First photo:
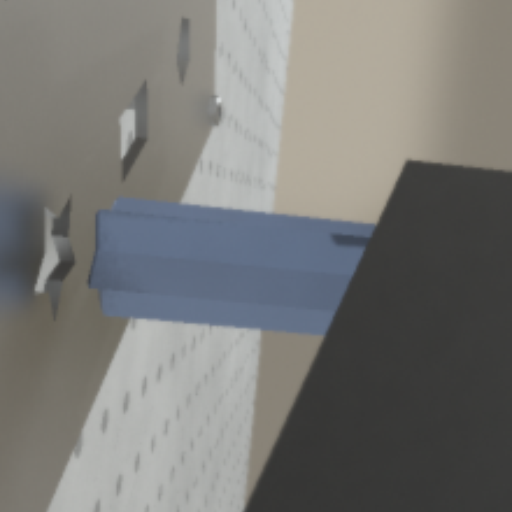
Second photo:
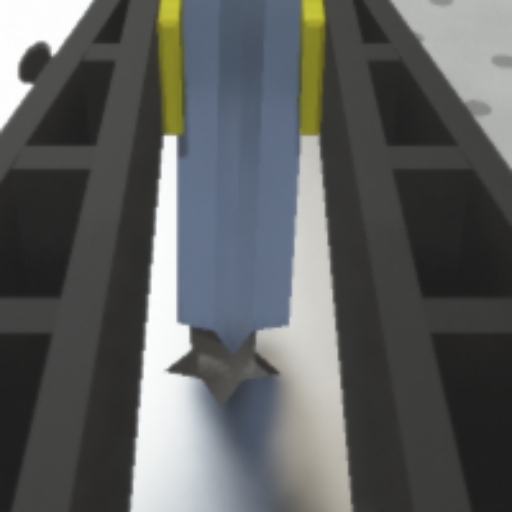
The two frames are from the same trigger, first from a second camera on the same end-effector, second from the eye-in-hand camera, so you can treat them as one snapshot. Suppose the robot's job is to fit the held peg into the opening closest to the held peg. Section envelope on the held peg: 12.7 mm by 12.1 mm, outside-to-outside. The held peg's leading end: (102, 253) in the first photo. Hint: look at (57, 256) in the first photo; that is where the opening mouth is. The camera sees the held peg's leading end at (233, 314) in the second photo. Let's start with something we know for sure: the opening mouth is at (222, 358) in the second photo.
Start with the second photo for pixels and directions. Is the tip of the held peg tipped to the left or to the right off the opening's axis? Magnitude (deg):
0°
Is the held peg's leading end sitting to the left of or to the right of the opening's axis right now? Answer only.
Right
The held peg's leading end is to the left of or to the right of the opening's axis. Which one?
Right
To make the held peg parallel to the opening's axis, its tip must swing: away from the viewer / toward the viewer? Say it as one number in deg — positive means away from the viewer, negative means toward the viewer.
0
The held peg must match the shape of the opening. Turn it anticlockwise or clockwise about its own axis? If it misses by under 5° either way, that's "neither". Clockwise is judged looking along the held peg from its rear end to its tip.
neither
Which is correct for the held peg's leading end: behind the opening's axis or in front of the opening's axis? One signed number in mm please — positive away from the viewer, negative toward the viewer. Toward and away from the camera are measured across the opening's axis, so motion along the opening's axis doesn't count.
+3.3
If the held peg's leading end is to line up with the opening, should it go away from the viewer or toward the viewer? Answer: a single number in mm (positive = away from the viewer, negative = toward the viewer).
-3.3
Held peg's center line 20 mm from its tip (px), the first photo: (297, 272)
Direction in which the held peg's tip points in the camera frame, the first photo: [-0.99, -0.10, -0.12]
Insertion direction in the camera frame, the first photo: [-0.99, -0.10, -0.12]
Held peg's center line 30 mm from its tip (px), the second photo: (239, 92)
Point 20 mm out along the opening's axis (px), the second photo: (225, 218)
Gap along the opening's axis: 3.5 mm
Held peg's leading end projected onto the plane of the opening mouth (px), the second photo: (232, 337)
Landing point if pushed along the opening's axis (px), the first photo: (67, 249)
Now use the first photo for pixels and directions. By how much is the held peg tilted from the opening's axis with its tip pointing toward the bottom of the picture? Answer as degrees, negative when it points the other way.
0
